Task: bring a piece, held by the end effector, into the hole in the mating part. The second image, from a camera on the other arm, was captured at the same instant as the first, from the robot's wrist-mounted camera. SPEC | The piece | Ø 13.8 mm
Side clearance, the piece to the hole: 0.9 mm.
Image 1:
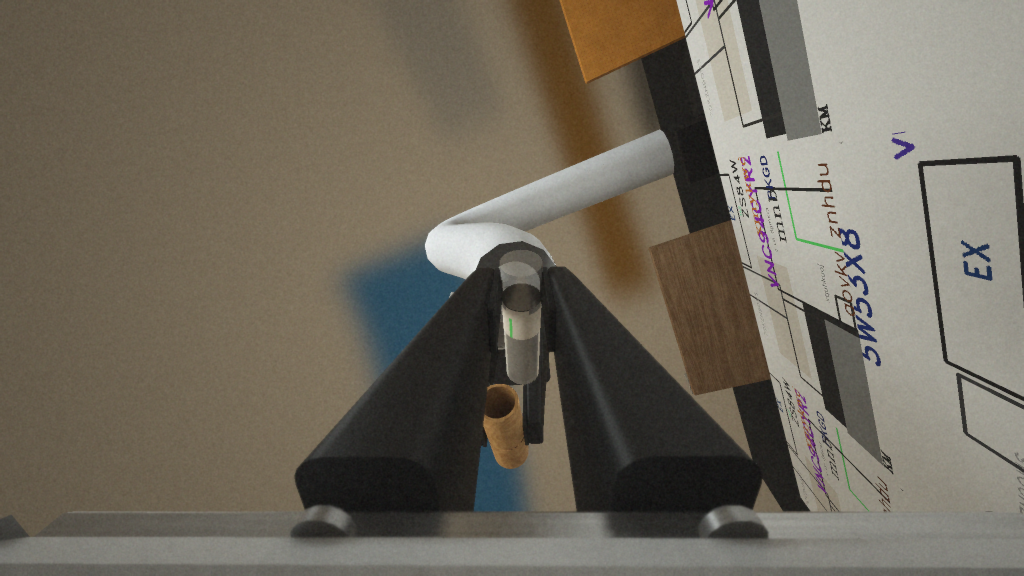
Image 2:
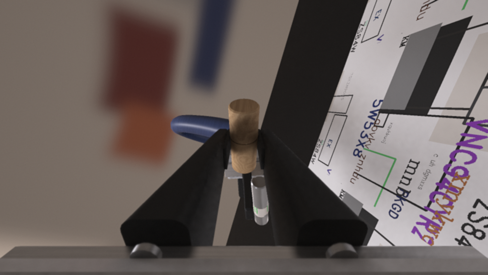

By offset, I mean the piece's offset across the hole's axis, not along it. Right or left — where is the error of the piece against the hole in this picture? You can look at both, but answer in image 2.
Right
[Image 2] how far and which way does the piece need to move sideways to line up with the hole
12.8 mm left
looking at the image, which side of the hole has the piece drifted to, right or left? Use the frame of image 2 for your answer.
right
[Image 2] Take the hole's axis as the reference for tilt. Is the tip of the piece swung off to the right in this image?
No.
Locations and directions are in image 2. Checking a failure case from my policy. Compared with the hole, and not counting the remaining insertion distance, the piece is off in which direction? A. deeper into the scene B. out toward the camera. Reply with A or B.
B
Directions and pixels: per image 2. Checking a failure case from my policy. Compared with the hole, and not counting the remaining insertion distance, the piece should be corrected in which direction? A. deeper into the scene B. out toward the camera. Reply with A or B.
A
